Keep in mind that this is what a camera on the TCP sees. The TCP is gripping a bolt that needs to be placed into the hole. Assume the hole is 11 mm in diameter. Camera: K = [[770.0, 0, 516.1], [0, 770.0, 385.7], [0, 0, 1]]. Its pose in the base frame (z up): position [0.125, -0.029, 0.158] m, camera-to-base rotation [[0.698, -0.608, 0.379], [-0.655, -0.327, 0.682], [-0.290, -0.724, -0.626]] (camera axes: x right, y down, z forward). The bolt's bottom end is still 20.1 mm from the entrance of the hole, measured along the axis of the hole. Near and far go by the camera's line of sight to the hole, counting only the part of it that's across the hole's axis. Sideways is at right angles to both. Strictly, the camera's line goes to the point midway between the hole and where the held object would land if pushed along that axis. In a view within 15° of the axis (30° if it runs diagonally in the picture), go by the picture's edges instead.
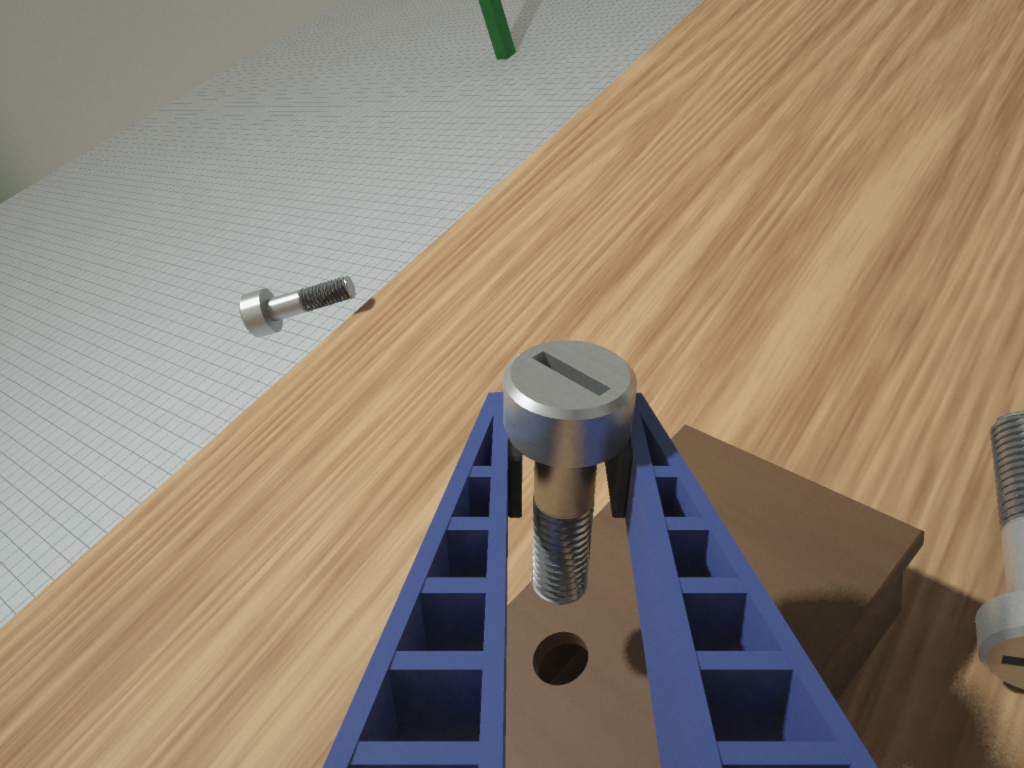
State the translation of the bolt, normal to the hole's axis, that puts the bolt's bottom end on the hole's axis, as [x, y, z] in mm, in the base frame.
[-5.5, 1.9, 0.0]
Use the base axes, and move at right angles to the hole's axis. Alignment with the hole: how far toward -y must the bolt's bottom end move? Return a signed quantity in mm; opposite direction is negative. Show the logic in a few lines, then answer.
Move to the right ≈ -5.8 mm, along [0.92, -0.39, 0.00]
Move away from the viewer ≈ -0.4 mm, along [0.39, 0.92, 0.00]
y: -5.8 × -0.39 + -0.4 × 0.92 = 1.9 mm
Answer: -1.9
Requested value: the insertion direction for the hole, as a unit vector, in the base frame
[0.00, 0.00, -1.00]
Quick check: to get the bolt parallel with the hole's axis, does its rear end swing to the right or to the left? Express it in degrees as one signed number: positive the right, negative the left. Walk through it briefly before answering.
Leading end at (559, 583)
30 mm back along its center line: (566, 455)
If it were straight, that would be at (509, 472)
The difference has a component of 58.9 px to the right
At about 6.54 px/mm, that's 58.9 / 6.54 = 9.0 mm
Its rear end leans asin(9.0 / 30) = 17° that way, so its leading end points to the left
Answer: -17
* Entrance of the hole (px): (560, 657)
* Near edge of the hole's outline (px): (571, 681)
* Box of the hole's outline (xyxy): [532, 631, 588, 685]
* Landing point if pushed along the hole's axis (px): (586, 642)
